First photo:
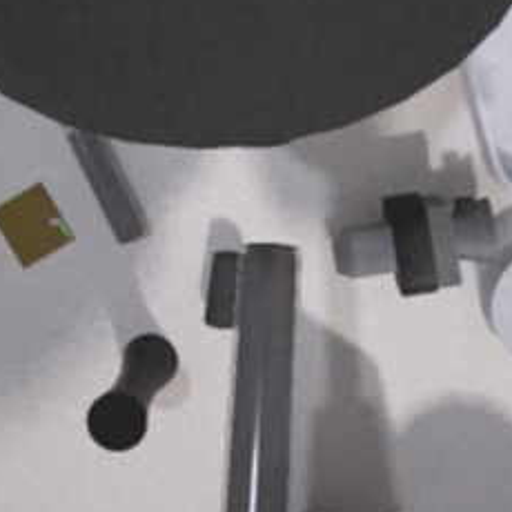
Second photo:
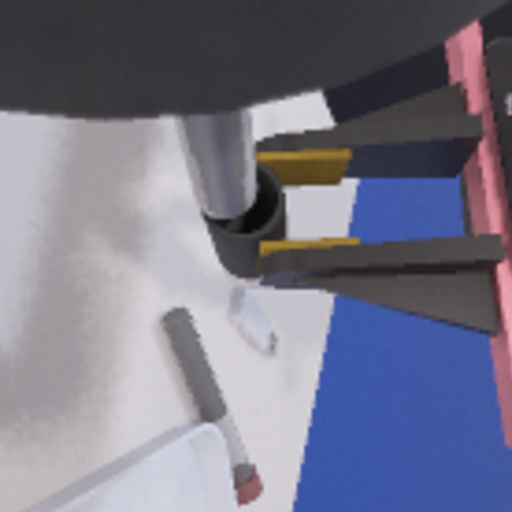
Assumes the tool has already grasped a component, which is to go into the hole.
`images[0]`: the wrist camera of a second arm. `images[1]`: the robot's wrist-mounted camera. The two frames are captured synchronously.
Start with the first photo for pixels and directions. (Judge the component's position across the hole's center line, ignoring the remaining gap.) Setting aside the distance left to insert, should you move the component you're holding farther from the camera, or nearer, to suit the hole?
Nearer
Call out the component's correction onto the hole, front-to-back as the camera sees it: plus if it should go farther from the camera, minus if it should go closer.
-2.0 mm
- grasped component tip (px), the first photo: (270, 247)
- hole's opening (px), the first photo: (251, 136)
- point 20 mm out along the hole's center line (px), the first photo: (248, 226)
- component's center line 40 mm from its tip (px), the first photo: (259, 464)
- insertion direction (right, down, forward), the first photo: [0.01, -0.94, 0.35]
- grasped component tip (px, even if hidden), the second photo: (225, 189)
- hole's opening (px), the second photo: (242, 199)
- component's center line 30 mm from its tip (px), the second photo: (216, 135)
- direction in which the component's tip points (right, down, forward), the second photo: [0.02, 0.45, 0.89]
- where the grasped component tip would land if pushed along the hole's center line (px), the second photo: (233, 219)
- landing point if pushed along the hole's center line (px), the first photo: (273, 139)
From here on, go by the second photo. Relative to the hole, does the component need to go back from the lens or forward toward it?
Back from the lens, 4.3 mm.
